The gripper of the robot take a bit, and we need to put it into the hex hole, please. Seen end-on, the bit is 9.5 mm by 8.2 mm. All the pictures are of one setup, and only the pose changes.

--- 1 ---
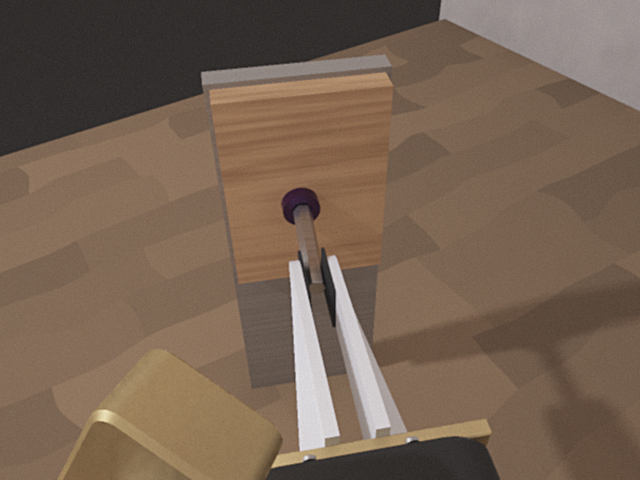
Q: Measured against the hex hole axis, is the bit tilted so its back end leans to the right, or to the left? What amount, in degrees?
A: 2° left

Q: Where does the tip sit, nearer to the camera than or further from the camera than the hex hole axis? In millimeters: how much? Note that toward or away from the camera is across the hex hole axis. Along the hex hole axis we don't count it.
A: 0.1 mm nearer
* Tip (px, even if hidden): [302, 211]
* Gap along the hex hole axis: 0.3 mm

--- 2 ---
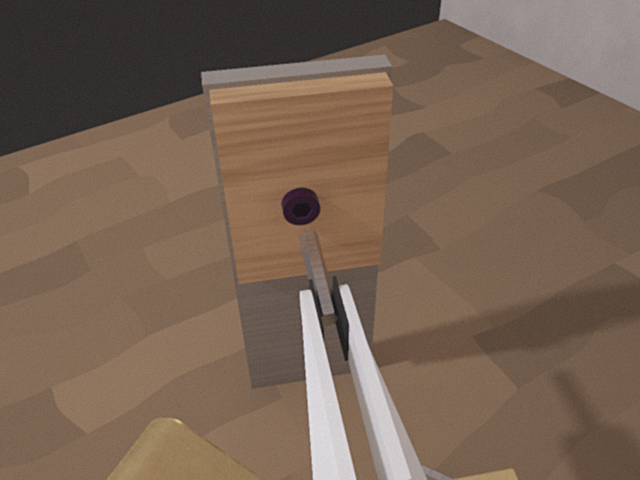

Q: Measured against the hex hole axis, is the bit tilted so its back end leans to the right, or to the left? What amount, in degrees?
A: 0°

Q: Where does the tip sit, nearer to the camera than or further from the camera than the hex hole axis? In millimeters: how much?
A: 0.0 mm
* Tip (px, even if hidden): [307, 234]
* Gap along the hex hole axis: 18.6 mm

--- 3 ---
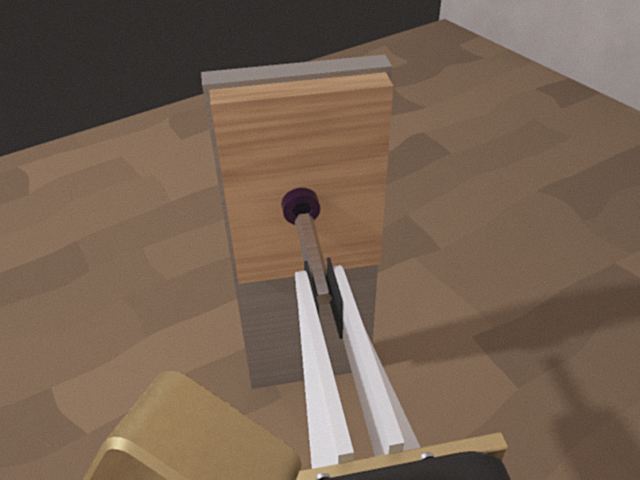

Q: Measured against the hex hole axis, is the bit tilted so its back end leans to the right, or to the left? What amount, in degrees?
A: 0°

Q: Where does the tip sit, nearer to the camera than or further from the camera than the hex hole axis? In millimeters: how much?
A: 0.0 mm
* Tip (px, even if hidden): [303, 219]
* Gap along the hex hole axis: 6.9 mm

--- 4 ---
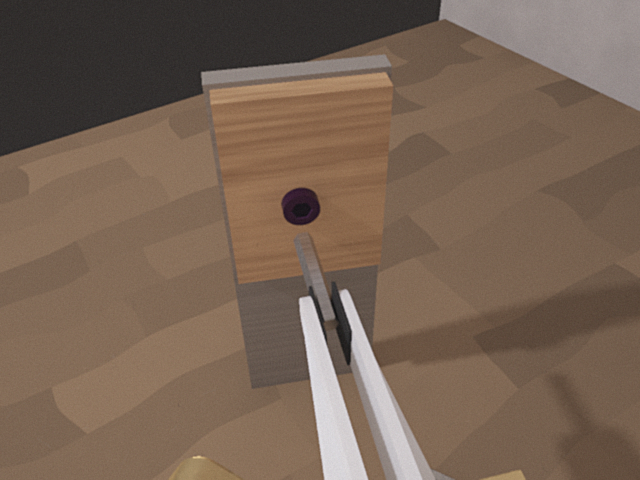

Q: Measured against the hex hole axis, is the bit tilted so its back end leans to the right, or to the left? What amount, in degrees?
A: 3° right

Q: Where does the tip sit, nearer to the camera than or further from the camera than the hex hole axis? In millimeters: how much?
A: 0.5 mm further
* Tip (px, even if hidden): [302, 238]
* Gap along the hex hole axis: 19.3 mm

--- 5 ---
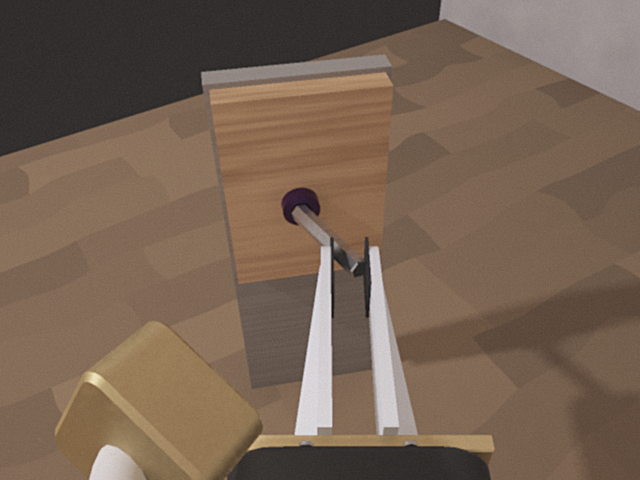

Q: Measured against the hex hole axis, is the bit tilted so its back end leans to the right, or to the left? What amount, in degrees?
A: 22° right

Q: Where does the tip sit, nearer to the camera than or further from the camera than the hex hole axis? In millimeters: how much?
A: 0.9 mm nearer
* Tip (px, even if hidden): [299, 212]
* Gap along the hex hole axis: 1.5 mm

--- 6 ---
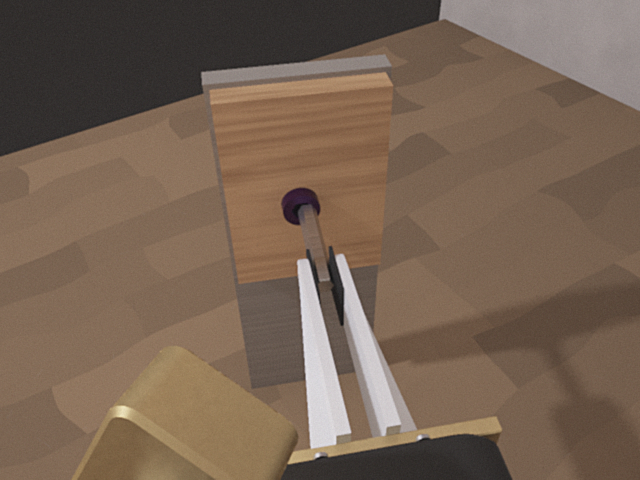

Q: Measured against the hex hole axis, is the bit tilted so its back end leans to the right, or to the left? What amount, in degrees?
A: 1° left
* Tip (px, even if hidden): [306, 210]
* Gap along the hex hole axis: 0.2 mm

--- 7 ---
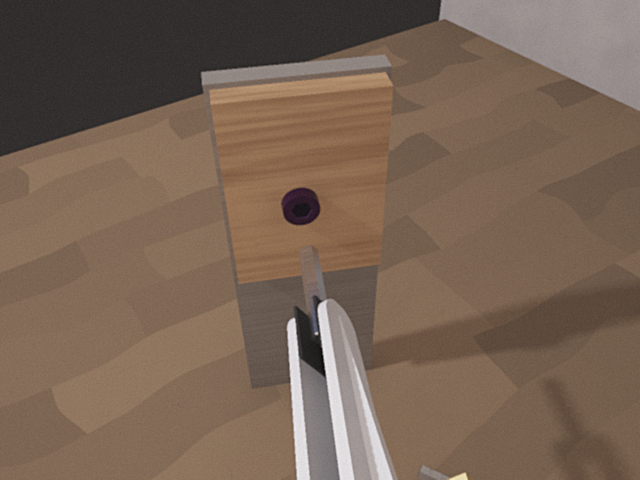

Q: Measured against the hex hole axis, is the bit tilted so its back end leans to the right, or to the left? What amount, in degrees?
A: 3° left

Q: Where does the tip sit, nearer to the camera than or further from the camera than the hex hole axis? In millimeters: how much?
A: 7.1 mm further
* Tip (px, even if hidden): [308, 250]
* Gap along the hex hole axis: 22.1 mm

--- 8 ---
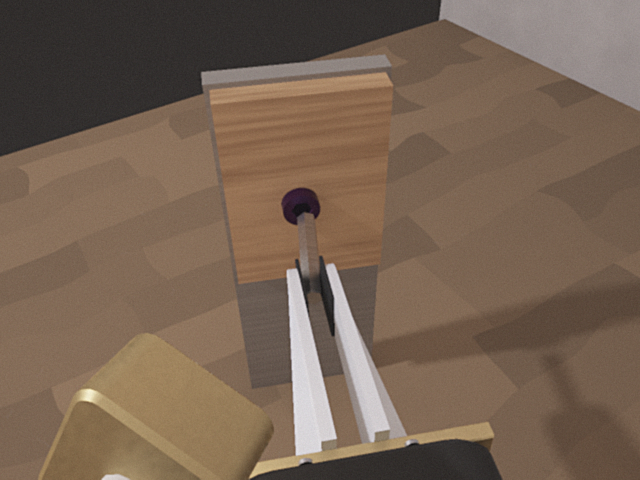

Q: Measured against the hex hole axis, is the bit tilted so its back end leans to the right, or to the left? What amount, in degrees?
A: 6° left

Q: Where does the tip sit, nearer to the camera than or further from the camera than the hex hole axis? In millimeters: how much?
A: 1.2 mm further
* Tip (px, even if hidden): [306, 218]
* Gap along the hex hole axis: 5.3 mm
